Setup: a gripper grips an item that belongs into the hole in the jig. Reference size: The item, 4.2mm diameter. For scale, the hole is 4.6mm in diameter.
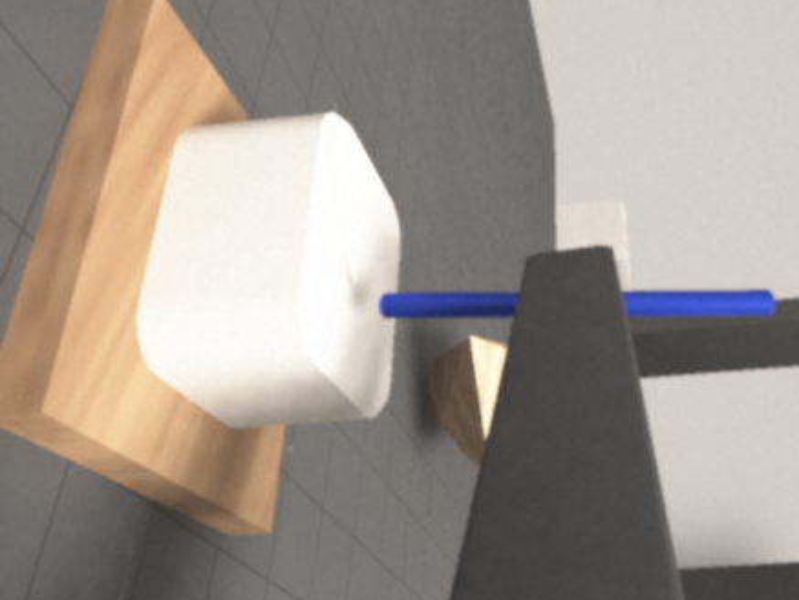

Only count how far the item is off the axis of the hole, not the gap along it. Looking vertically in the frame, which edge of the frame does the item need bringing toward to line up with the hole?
The top edge
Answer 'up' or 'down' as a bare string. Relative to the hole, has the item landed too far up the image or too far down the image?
down
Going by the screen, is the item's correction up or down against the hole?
The correction is up on the screen.
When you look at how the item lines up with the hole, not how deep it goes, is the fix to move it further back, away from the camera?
Yes
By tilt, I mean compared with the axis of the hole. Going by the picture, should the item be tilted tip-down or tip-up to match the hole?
tip-down
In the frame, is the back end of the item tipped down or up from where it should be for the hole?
down
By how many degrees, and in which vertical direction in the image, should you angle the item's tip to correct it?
4° down
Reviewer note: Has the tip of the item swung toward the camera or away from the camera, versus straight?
The tip has swung 4° toward the camera.
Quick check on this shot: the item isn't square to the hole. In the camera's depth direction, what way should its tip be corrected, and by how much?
Away from the camera, 4°
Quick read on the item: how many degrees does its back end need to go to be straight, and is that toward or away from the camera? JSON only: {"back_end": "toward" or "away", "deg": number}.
{"back_end": "toward", "deg": 4}
